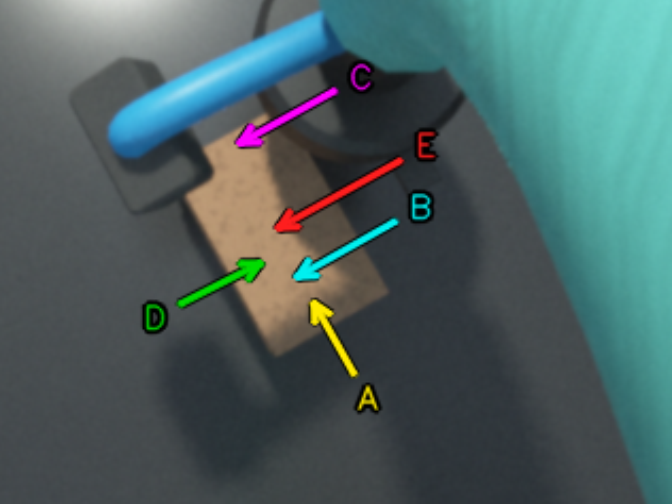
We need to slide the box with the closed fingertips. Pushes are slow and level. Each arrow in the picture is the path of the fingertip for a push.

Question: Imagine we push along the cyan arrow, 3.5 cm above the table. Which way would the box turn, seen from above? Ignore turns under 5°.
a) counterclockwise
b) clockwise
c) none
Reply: b
